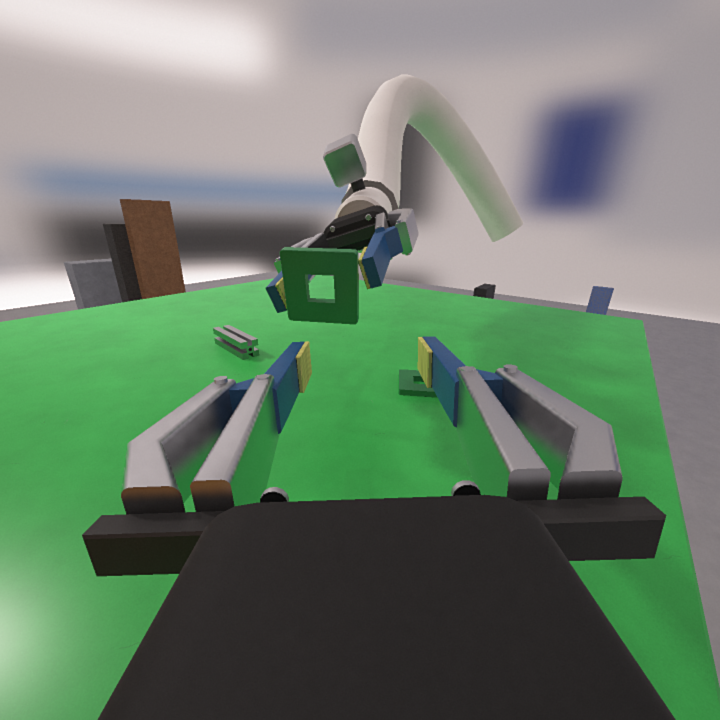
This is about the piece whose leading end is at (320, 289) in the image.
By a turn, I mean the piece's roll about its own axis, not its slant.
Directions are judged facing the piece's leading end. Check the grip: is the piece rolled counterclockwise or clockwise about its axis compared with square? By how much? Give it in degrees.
clockwise, 18°
